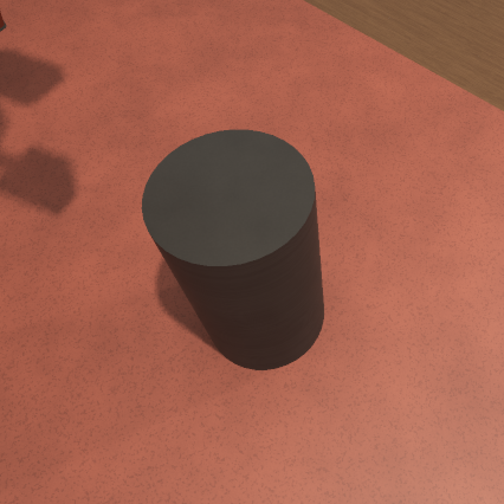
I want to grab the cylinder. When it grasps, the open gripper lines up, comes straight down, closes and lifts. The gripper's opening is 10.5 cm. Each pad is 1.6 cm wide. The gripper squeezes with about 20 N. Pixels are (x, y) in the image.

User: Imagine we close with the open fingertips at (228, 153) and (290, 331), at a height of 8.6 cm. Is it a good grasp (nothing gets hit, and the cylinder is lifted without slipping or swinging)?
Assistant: Yes
